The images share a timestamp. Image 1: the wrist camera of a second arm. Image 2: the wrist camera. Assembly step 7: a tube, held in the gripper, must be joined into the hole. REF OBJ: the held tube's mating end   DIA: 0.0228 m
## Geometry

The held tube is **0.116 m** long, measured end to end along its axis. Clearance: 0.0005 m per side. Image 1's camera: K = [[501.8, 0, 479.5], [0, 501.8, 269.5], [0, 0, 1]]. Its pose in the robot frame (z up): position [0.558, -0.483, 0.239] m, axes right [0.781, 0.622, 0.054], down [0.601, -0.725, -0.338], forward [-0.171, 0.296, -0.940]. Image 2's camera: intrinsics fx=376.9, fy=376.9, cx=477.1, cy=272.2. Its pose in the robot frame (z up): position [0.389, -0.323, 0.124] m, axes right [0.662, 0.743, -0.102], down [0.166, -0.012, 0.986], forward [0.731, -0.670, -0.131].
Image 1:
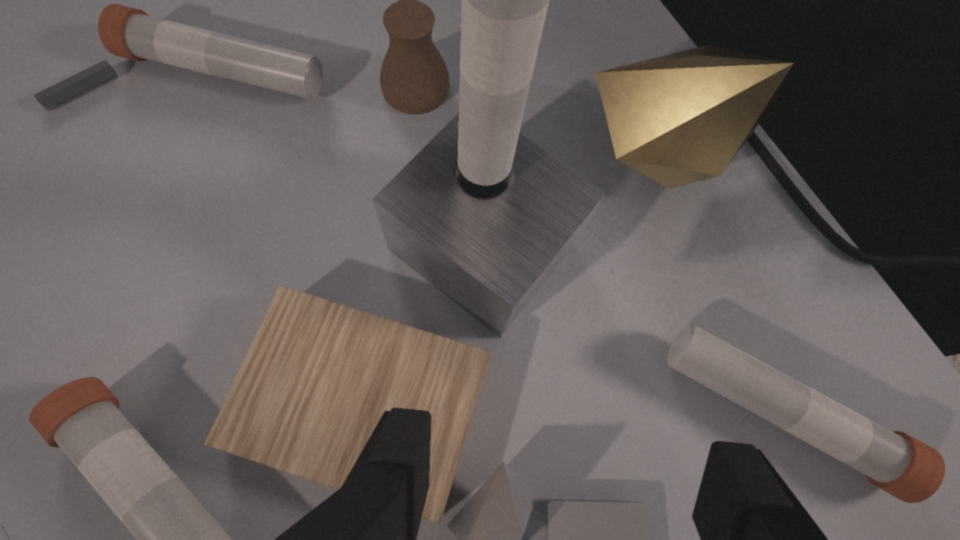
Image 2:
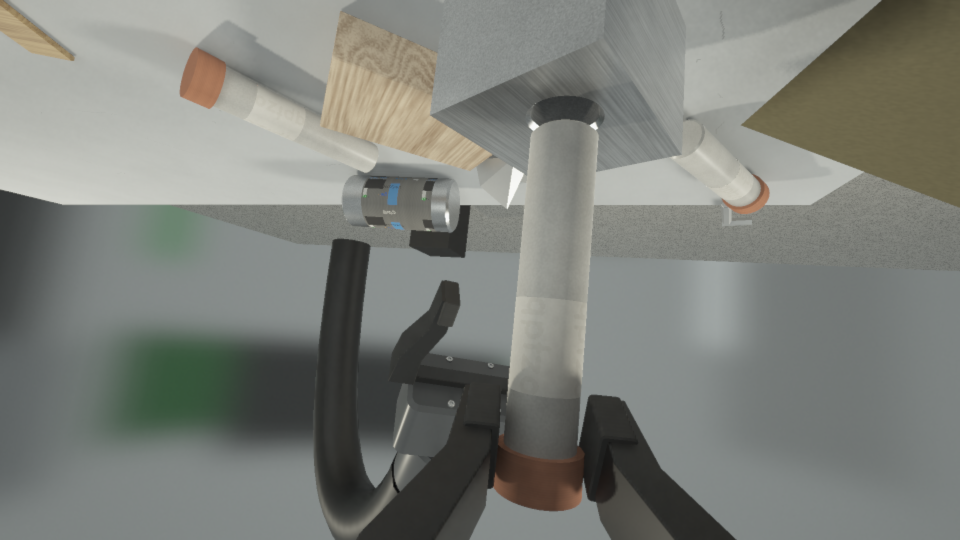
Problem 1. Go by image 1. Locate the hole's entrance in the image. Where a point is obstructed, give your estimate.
[483, 172]
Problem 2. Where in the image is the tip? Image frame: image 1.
[484, 162]
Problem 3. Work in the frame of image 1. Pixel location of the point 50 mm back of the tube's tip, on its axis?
[494, 81]
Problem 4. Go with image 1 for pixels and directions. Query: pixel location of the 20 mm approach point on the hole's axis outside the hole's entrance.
[486, 145]
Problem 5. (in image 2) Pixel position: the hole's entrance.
[564, 118]
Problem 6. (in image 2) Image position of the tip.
[564, 135]
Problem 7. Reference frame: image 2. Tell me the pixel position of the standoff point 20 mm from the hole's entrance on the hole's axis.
[560, 173]
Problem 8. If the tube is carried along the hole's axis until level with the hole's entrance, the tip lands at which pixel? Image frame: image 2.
[565, 117]
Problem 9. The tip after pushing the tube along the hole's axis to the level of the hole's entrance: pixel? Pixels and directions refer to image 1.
[483, 170]
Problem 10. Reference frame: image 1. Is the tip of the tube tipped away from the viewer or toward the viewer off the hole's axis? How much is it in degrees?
away, 1°
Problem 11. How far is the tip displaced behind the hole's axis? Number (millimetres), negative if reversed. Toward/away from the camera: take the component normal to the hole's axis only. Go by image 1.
0.9
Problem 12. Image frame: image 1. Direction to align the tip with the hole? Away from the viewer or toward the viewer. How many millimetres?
toward, 0.9 mm
